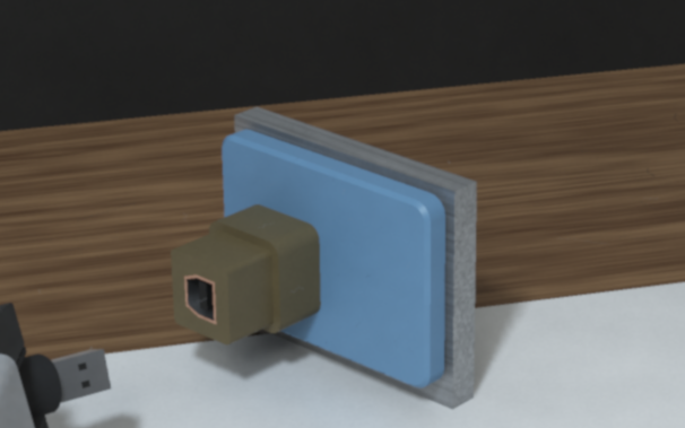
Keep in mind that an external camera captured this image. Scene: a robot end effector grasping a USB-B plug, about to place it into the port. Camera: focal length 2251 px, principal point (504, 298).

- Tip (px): (98, 368)
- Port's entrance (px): (200, 297)
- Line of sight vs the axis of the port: 52 degrees
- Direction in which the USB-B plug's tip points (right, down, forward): [0.71, -0.21, 0.68]
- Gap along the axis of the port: 36.2 mm
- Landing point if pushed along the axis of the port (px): (229, 308)

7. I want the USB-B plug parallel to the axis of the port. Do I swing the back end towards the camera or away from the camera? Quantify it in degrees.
2 degrees towards

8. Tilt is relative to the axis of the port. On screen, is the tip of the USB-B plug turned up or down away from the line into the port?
down

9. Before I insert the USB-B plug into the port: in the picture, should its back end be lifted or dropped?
Dropped

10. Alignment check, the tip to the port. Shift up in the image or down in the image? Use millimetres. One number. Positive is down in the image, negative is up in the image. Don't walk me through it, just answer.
-4.7

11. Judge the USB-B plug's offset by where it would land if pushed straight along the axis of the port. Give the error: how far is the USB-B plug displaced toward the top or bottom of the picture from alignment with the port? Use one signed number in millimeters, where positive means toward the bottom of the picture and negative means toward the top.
+4.7 mm

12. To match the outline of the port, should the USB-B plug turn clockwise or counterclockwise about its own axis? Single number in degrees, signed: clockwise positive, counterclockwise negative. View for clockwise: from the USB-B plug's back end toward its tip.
20

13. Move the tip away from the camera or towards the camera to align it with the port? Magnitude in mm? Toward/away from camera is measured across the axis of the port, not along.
7.6 mm away

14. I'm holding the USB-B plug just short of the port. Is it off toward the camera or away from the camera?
It's off toward the camera.
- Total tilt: 8 degrees
